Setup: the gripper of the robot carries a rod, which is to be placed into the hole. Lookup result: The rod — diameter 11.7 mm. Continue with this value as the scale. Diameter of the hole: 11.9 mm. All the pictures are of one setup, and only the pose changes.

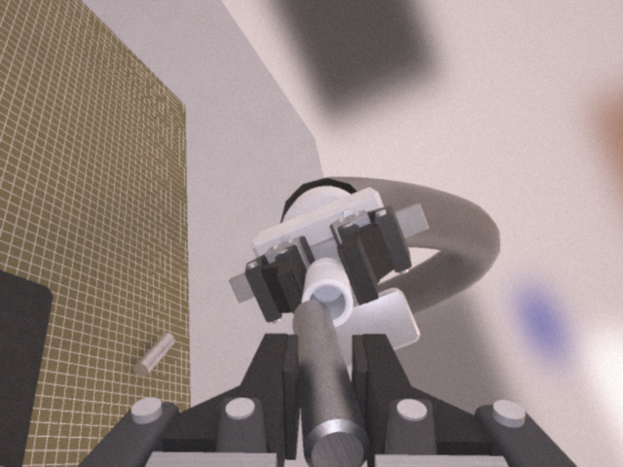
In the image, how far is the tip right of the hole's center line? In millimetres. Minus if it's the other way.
-4.8
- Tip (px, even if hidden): (311, 316)
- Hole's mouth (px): (327, 304)

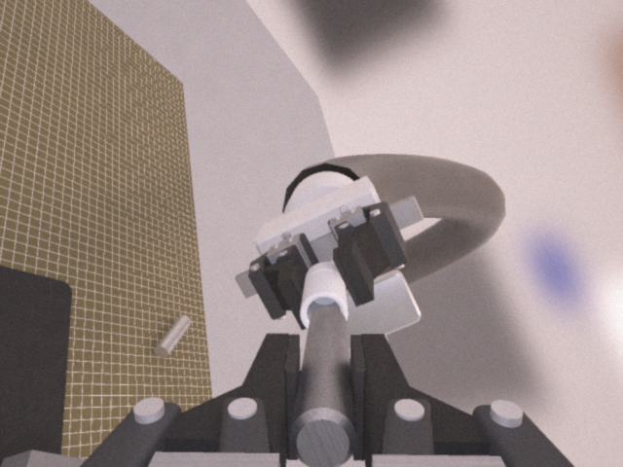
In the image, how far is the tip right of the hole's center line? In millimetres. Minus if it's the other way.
+1.4
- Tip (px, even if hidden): (327, 323)
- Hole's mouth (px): (323, 314)

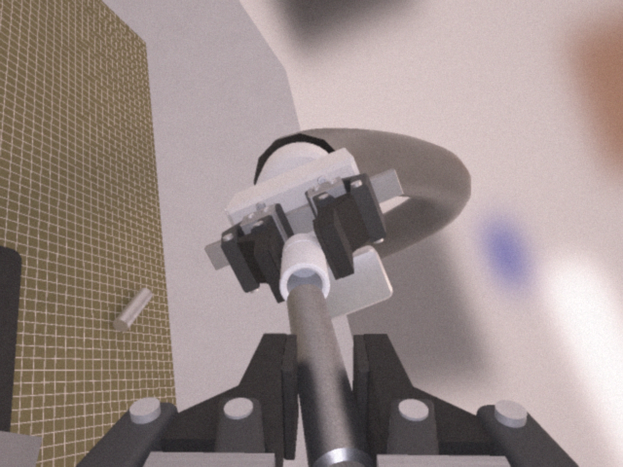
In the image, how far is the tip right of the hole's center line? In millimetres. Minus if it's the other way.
0.0
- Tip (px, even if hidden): (305, 298)
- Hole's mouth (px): (304, 286)

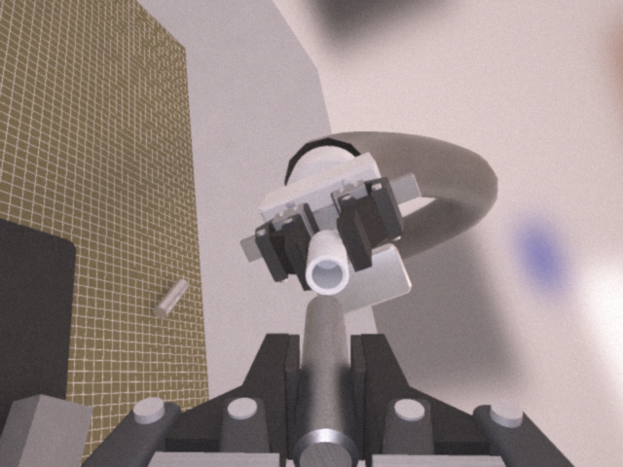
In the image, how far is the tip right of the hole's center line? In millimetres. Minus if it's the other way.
-0.7
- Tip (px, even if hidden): (324, 310)
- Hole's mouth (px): (327, 276)

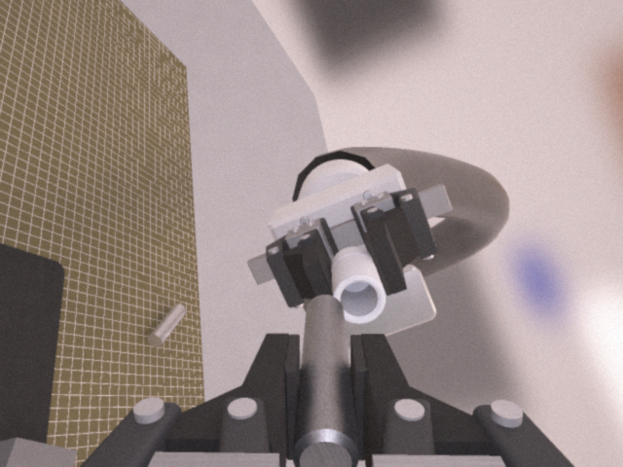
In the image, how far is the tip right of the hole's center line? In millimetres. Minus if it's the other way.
-11.0
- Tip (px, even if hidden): (324, 310)
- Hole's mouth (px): (359, 300)
